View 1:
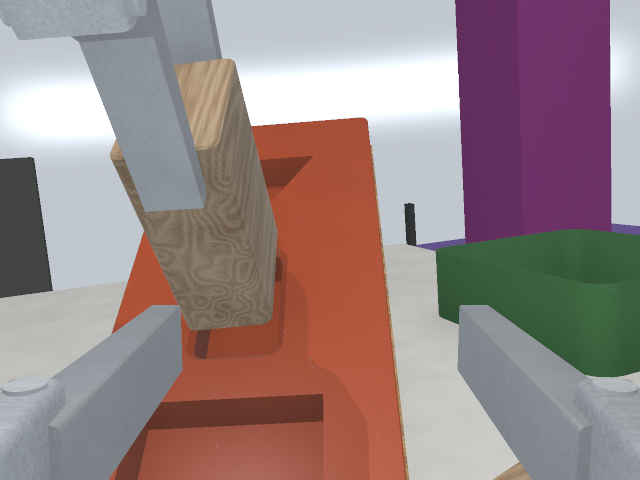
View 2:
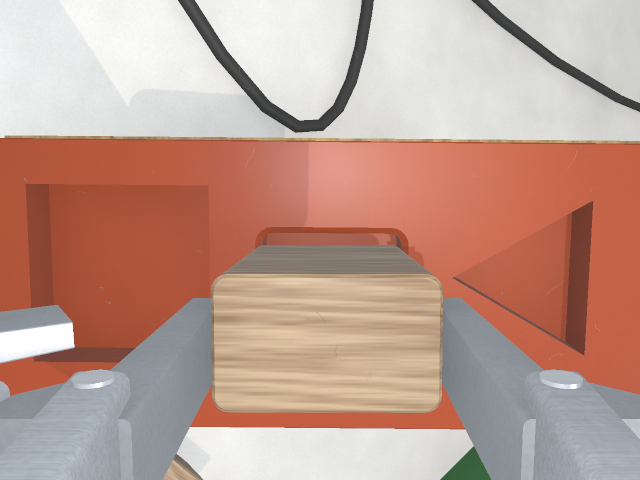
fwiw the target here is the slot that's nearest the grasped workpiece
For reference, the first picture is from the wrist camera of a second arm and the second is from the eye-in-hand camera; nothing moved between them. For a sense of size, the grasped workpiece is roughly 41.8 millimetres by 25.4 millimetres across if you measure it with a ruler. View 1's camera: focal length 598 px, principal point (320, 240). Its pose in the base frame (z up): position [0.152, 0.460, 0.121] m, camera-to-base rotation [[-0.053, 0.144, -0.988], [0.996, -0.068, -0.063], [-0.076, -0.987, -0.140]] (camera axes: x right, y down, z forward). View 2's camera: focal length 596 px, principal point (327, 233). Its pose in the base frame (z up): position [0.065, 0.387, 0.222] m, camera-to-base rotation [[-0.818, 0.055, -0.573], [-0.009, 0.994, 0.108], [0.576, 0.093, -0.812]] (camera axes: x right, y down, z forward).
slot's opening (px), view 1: (239, 300)
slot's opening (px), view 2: (331, 276)
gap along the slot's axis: 12.7 mm
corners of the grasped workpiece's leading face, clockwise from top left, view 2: (256, 246), (399, 246), (398, 331), (257, 330)
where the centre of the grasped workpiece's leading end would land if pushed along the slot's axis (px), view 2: (327, 280)
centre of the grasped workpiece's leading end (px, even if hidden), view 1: (235, 275)
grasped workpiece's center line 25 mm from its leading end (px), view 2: (327, 305)
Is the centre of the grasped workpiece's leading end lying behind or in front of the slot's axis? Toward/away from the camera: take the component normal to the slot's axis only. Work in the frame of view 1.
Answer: in front
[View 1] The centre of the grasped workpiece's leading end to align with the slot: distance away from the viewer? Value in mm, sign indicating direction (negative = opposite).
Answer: 1.4
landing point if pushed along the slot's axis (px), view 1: (243, 302)
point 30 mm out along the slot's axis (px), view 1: (221, 233)
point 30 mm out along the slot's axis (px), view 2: (332, 298)
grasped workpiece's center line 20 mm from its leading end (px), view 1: (220, 229)
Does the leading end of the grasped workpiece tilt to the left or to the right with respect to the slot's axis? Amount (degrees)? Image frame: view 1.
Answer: right, 2 degrees
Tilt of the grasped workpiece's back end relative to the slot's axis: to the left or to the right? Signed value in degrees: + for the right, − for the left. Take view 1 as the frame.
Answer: -2
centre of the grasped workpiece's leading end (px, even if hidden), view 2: (327, 289)
